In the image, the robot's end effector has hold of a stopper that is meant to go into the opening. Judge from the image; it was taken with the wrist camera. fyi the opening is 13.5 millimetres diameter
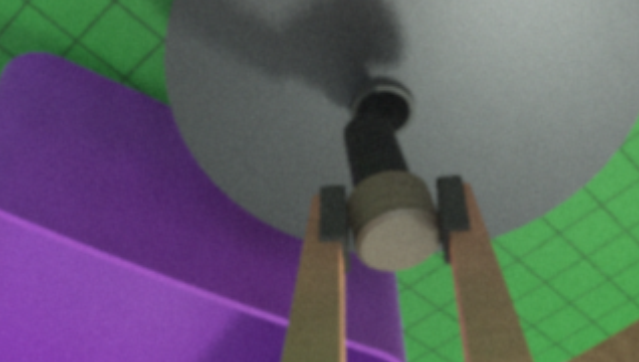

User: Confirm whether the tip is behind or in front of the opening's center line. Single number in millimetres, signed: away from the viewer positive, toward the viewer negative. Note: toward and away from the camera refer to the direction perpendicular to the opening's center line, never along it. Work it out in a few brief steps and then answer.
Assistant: Tip at [367, 132], opening at [383, 113]
Gap along the axis ≈ 8.9 mm
Pushed straight in, it lands at [365, 109]
Its miss has a component of 5.3 px toward the viewer
Scale that way ≈ 3.29 px/mm
Offset = 5.3 / 3.29 = 1.6 mm
So: -1.6
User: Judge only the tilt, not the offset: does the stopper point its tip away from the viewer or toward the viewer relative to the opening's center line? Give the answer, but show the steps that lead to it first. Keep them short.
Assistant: Tip at [367, 132]
30 mm back along its center line: [394, 222]
If it were straight, that would be at [377, 220]
The difference has a component of 5.0 px away from the viewer
At about 3.44 px/mm, that's 5.0 / 3.44 = 1.5 mm
Its tail end leans asin(1.5 / 30) = 3° that way, so its tip points toward the viewer
So: Toward
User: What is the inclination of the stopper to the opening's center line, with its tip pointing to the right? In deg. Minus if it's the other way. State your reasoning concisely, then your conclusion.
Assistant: Tip at [367, 132]
30 mm back along its center line: [394, 222]
If it were straight, that would be at [377, 220]
The difference has a component of 16.7 px to the right
At about 4.82 px/mm, that's 16.7 / 4.82 = 3.5 mm
Its tail end leans asin(3.5 / 30) = 7° that way, so its tip points to the left
So: -7
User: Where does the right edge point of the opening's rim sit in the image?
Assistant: [410, 109]
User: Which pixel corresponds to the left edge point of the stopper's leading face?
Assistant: [343, 136]
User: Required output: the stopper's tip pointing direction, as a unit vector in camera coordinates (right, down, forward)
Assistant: [-0.18, -0.61, 0.77]
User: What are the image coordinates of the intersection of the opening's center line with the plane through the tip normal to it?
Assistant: [386, 135]
